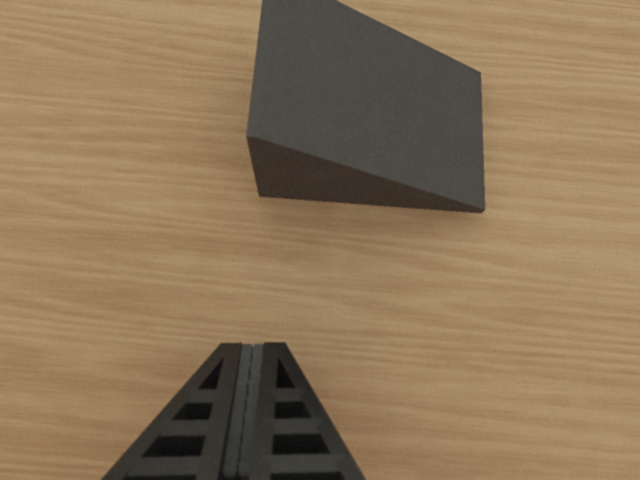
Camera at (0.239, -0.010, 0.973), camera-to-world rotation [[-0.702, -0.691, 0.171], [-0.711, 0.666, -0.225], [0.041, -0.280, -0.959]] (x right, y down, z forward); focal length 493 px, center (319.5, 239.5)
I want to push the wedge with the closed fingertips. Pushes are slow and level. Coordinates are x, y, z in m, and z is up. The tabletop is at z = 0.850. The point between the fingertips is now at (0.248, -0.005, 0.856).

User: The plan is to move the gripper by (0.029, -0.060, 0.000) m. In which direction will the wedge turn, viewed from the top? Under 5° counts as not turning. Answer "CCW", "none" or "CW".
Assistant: none
